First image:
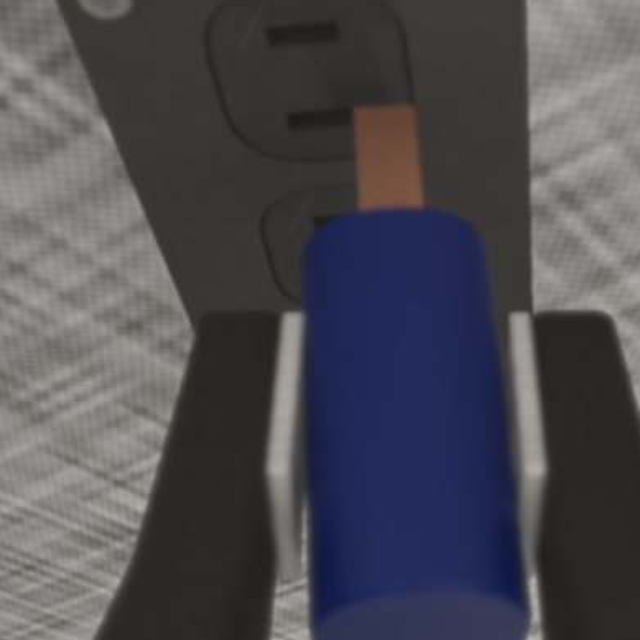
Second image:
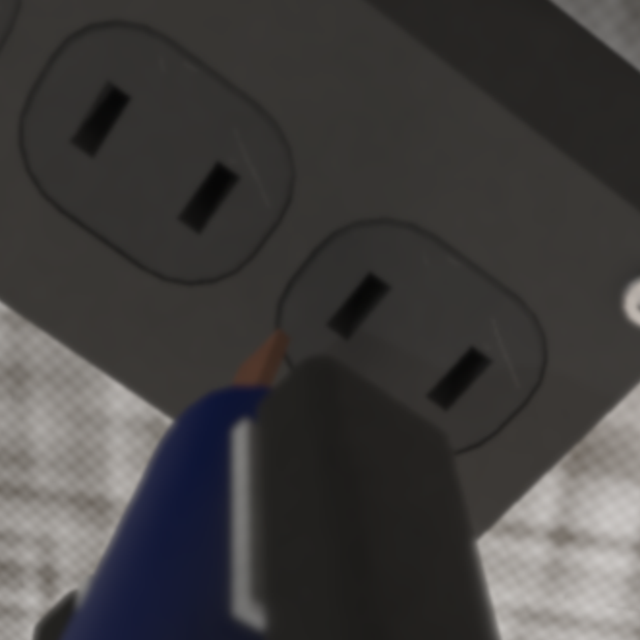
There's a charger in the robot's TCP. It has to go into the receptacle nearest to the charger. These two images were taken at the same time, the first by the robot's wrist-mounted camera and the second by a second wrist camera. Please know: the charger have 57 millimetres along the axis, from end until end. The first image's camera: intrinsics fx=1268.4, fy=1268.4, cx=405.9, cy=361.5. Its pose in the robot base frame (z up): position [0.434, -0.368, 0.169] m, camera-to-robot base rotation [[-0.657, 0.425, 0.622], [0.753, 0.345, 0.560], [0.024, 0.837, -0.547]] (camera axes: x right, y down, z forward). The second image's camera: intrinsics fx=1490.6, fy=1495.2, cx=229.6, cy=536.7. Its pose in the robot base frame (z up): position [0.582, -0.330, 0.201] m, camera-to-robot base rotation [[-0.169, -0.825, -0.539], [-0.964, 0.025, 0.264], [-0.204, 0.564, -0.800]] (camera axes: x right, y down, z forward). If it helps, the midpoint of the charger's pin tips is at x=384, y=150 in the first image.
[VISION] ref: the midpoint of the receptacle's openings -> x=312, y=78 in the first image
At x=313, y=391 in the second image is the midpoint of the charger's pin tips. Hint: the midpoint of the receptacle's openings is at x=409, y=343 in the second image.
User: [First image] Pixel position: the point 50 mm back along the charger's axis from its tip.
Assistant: x=415, y=569
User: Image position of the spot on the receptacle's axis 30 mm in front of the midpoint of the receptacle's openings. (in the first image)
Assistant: x=306, y=300
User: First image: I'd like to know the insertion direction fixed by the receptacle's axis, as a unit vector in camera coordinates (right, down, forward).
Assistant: [-0.02, -0.84, 0.55]
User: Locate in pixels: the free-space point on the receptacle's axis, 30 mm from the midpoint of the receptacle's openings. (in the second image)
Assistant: x=370, y=507
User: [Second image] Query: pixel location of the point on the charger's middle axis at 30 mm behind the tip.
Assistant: x=248, y=576
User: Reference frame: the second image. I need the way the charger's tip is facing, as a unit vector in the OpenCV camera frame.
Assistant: [0.23, -0.59, 0.78]
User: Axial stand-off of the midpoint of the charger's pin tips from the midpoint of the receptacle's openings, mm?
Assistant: 6.4 mm
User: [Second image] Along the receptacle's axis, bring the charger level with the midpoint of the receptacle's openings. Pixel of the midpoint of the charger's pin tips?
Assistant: x=323, y=361
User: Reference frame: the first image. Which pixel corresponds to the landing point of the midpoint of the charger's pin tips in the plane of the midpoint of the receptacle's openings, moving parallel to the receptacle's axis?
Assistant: x=383, y=108
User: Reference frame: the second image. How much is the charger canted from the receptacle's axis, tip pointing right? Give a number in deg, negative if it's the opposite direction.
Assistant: 1
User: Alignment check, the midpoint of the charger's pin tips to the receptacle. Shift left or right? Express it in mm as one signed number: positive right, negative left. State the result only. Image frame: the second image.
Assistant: 7.8
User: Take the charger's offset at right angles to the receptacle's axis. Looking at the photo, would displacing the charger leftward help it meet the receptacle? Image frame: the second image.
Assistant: No
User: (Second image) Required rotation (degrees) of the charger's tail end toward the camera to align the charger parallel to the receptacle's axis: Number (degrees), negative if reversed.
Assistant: 2
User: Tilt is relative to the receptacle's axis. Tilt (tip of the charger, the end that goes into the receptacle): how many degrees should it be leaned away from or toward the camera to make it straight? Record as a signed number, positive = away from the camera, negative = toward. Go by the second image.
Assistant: 2°
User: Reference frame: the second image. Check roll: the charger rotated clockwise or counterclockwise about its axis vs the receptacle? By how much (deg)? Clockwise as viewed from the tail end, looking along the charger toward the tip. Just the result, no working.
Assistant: Clockwise, 6°
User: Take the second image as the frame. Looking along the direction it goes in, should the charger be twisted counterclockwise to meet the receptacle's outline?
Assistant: Yes.
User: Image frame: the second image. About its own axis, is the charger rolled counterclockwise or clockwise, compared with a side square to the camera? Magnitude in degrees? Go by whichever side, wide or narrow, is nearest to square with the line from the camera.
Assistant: Clockwise, 24°
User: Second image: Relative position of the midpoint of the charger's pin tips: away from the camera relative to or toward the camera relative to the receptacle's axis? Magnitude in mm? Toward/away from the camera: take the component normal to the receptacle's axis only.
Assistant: Away, 4.6 mm
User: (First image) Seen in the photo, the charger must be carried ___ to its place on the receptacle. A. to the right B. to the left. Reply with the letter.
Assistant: B
